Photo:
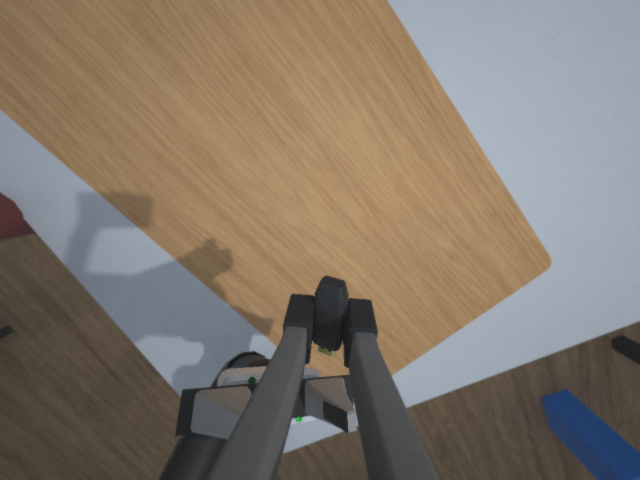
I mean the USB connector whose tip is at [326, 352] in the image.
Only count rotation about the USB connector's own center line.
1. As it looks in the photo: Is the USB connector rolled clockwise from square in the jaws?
Yes
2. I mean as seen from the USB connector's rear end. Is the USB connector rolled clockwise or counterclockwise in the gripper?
Clockwise
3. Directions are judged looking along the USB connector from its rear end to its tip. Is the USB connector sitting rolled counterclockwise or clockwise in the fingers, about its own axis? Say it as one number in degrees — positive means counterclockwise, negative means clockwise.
-21
